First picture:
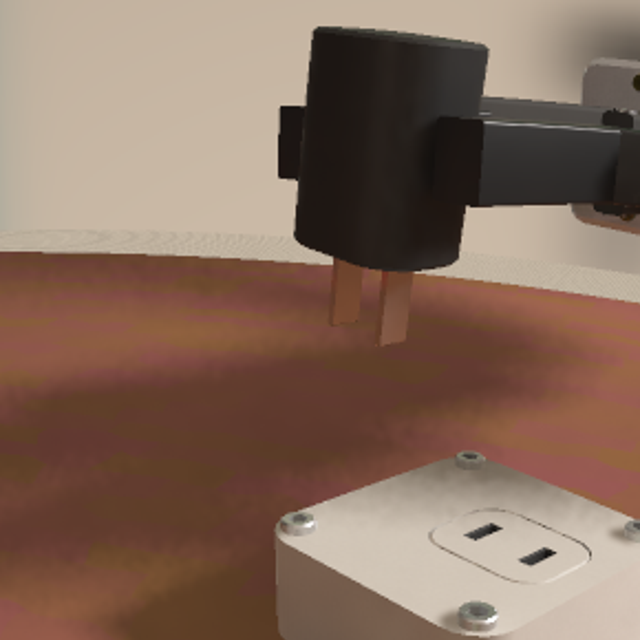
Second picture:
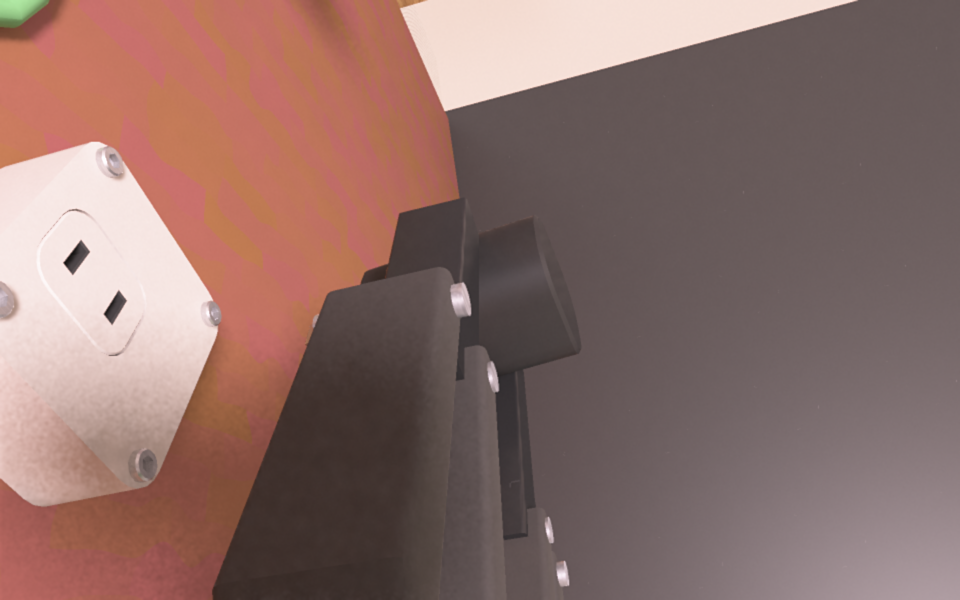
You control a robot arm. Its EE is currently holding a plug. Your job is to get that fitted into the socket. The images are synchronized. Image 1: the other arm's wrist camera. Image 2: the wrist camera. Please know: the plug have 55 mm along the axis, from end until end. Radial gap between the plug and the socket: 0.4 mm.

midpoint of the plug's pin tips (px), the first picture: (365, 333)
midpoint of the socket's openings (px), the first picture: (510, 543)
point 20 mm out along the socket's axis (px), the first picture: (520, 439)
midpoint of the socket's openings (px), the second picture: (96, 282)
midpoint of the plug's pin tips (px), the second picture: (322, 356)
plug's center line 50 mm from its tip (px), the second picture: (536, 291)
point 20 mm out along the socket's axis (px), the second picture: (188, 259)
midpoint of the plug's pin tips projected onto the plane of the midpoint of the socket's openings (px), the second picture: (192, 385)
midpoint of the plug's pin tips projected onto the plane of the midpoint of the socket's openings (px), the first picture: (361, 490)
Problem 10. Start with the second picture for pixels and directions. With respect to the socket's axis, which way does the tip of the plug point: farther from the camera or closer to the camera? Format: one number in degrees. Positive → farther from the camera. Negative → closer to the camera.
3
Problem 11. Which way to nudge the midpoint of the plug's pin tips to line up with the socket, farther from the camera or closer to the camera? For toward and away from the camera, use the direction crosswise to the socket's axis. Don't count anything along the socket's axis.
closer
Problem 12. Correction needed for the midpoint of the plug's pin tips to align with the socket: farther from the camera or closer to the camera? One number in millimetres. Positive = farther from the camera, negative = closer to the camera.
-23.1
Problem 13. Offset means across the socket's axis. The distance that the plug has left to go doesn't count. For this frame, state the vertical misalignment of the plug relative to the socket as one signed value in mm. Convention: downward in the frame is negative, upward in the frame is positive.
-25.5 mm
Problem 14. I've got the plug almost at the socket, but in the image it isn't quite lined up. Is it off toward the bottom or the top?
bottom
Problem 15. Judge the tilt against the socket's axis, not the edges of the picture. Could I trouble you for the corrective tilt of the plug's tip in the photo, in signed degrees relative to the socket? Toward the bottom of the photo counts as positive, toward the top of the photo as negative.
-5°
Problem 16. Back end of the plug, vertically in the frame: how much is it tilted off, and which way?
5°, up
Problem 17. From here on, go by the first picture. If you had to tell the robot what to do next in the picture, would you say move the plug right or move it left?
I'd say move it right.
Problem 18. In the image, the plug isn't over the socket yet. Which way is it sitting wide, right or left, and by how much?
Left, 28.3 mm
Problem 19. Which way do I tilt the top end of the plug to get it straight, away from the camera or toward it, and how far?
Away from the camera, 4 degrees
